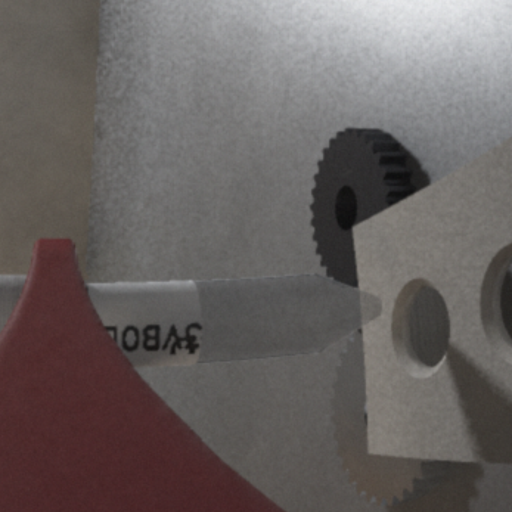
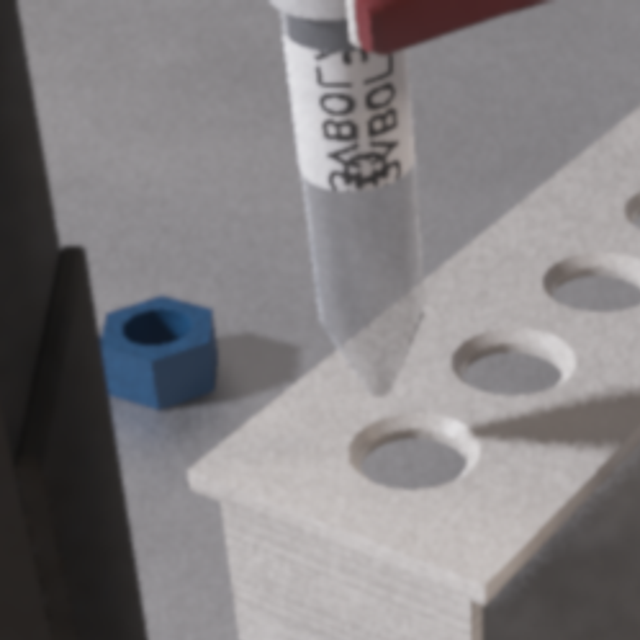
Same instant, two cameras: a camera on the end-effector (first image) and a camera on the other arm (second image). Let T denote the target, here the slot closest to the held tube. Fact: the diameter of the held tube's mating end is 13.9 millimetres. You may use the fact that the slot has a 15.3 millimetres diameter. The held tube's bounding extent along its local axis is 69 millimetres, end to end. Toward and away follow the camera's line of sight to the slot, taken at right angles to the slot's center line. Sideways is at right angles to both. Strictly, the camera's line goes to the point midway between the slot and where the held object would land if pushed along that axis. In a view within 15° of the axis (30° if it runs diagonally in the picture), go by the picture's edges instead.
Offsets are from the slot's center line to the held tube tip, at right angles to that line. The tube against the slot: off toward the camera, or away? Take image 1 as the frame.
away
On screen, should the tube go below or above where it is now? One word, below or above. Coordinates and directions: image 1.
below
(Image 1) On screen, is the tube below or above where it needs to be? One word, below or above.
above
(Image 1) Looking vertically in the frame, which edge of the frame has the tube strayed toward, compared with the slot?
The top edge
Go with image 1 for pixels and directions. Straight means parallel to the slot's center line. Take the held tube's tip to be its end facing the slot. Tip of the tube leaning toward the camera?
Yes
